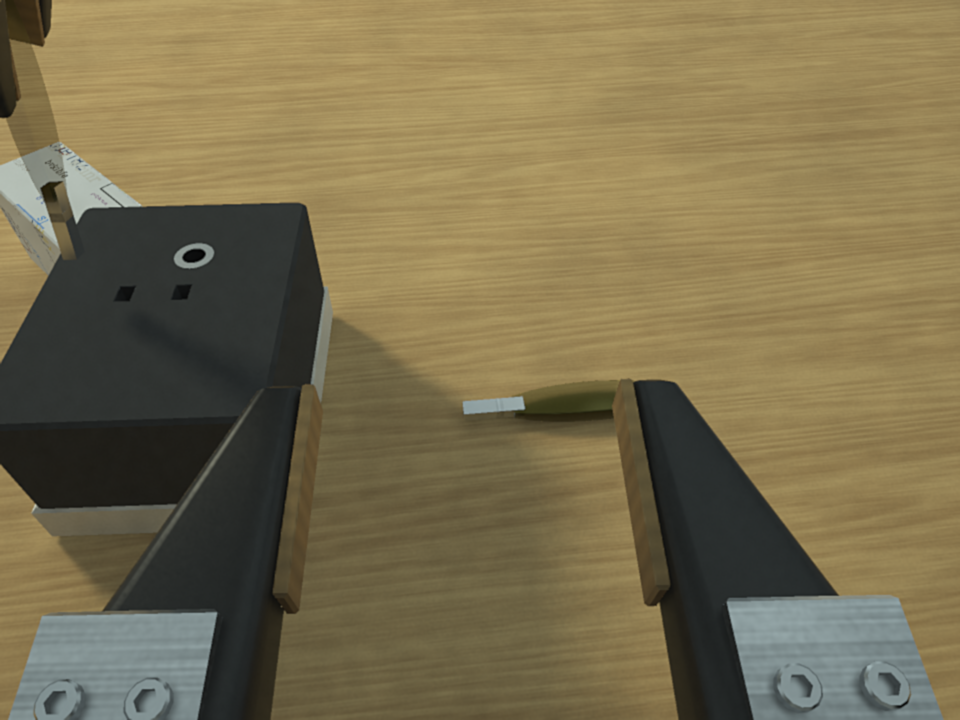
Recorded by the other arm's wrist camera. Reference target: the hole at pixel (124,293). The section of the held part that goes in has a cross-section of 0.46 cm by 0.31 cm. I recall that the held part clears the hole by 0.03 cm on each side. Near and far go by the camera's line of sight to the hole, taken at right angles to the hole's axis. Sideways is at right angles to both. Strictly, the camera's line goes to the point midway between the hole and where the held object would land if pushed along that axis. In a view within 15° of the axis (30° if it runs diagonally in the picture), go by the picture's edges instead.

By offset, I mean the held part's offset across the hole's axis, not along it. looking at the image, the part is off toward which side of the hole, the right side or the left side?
the left side
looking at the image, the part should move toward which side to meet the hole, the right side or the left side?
the right side
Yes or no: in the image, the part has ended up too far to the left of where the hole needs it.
Yes
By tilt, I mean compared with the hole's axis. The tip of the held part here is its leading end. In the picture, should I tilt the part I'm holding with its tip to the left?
No
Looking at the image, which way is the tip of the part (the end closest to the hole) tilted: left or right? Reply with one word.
left
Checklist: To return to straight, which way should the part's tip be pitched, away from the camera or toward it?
The tip should be pitched 13° away from the camera.
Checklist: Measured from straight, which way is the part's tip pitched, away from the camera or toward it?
The tip is pitched 13° toward the camera.
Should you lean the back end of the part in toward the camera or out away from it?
toward
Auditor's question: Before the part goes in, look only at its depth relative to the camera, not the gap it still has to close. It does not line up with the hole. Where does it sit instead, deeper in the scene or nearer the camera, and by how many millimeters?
Deeper in the scene, 7 mm
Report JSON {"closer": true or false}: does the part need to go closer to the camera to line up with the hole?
{"closer": true}
